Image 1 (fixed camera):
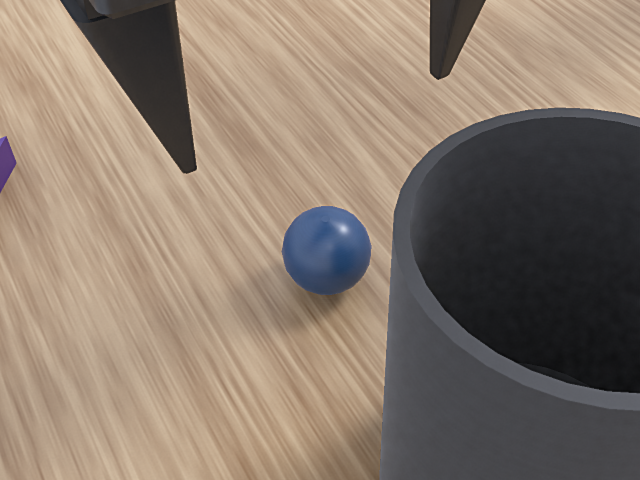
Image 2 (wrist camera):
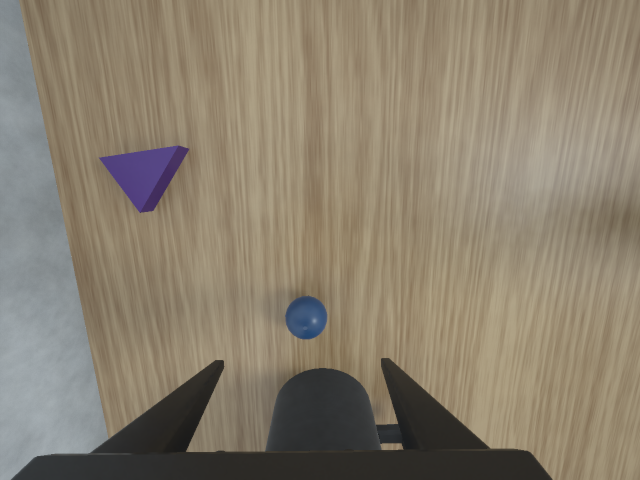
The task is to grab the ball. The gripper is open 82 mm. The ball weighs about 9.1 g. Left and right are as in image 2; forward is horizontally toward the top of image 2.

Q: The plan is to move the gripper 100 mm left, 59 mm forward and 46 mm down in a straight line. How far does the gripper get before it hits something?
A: All the way
